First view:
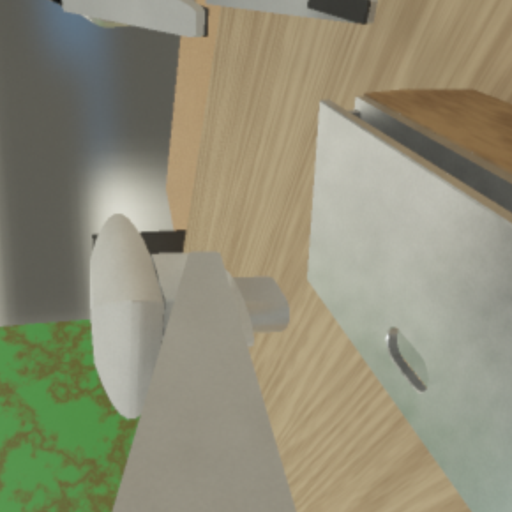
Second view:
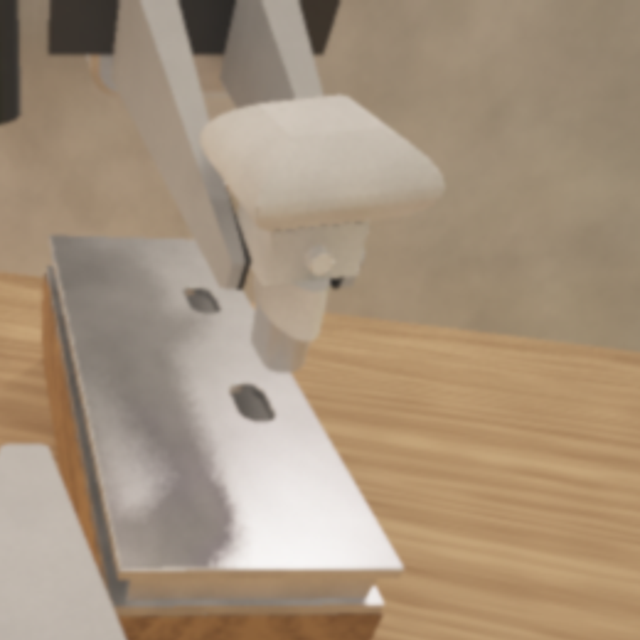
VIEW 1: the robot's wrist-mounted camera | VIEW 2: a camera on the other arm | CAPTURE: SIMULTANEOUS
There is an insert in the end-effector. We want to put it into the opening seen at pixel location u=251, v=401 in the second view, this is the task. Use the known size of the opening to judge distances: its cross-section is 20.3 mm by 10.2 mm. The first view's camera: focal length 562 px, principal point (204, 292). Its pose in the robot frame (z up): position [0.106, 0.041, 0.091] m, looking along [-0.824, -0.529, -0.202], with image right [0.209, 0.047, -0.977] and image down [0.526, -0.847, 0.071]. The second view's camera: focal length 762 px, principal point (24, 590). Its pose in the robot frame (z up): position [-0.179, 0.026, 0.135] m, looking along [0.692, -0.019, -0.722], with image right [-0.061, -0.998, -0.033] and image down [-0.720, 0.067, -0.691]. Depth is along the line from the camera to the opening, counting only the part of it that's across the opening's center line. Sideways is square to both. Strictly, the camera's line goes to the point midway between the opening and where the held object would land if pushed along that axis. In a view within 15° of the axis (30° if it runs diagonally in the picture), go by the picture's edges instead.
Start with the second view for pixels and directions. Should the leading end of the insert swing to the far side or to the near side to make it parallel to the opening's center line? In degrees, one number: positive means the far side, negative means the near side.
-3
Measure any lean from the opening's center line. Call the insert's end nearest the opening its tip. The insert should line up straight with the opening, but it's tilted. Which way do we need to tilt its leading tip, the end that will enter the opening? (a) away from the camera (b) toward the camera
b
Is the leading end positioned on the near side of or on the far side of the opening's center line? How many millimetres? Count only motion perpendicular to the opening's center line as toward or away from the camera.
Near side, 23.4 mm
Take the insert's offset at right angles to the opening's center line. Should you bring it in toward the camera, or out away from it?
Out away from it
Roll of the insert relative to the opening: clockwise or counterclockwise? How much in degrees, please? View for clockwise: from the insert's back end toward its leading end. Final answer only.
0 deg
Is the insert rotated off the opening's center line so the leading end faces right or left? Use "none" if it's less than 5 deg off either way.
Right
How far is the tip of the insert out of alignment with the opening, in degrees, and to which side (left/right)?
7 degrees, right
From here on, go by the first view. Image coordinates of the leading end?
(277, 303)
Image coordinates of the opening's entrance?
(405, 358)
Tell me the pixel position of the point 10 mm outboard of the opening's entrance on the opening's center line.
(369, 365)
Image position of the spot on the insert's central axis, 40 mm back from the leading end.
(131, 309)
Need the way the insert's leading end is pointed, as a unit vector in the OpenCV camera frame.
[0.97, -0.03, 0.23]
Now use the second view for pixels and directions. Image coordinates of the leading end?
(276, 352)
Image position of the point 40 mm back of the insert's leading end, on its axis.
(308, 171)
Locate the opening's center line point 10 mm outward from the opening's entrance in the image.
(261, 370)
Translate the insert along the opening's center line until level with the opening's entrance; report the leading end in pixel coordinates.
(246, 447)
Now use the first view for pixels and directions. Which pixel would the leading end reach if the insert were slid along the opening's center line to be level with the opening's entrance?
(370, 288)
